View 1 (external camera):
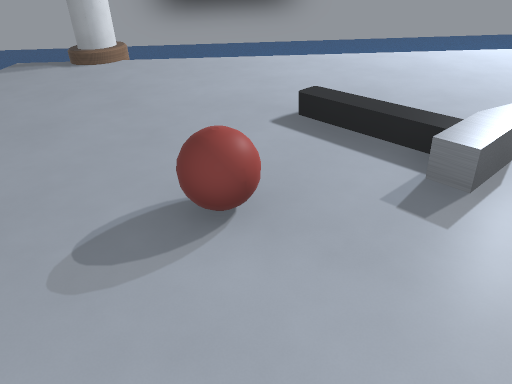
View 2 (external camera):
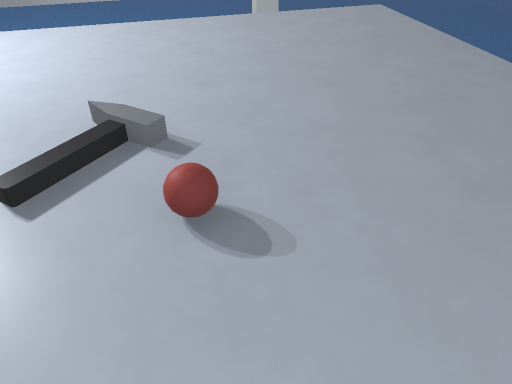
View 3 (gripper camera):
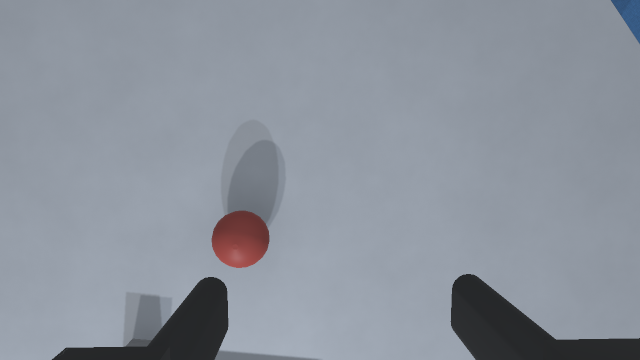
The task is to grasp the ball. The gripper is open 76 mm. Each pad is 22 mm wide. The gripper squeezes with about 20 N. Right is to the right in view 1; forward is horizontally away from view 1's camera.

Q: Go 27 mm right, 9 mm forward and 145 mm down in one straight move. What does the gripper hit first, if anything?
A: Nothing
